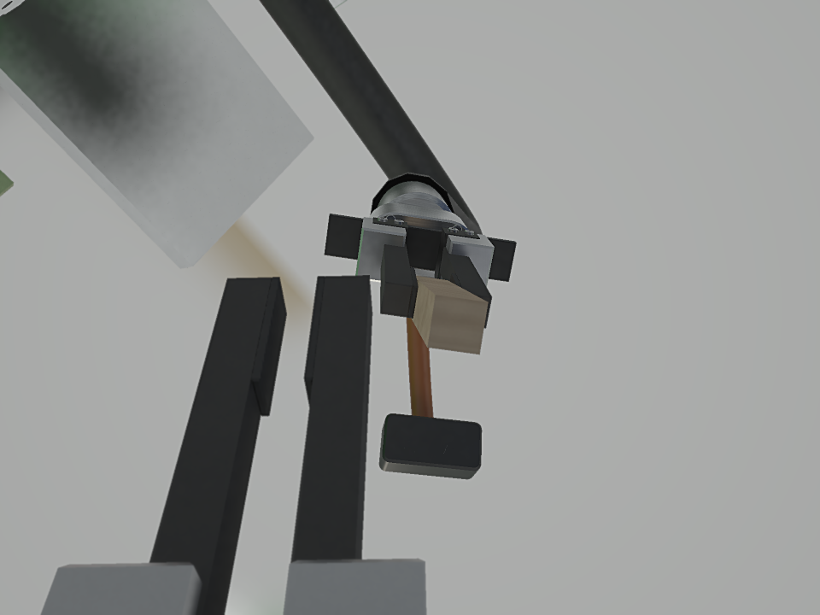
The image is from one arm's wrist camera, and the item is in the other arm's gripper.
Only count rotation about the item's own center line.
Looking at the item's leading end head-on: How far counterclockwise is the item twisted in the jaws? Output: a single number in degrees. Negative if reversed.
0
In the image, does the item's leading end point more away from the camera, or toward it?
Toward
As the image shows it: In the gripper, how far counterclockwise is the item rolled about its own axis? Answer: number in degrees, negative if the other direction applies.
0
